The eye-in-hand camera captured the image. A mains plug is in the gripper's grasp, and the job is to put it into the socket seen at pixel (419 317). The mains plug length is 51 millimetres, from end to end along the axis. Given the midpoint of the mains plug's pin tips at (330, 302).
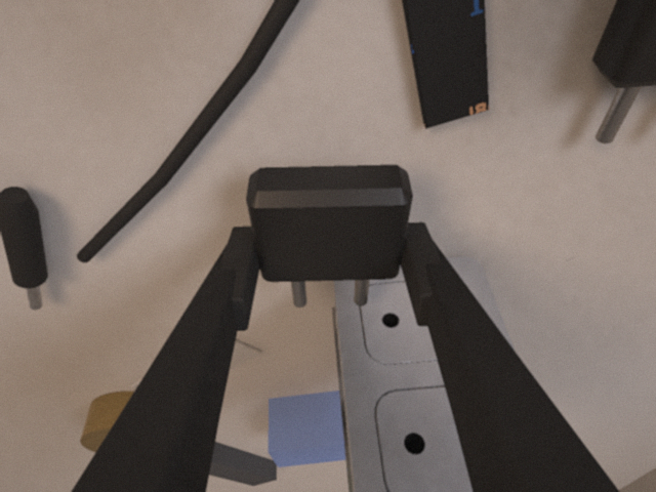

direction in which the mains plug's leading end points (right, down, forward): [0.01, 0.66, 0.76]
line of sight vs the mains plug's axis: 34°
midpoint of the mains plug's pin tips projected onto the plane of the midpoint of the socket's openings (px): (331, 316)
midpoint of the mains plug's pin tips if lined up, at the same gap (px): (422, 302)
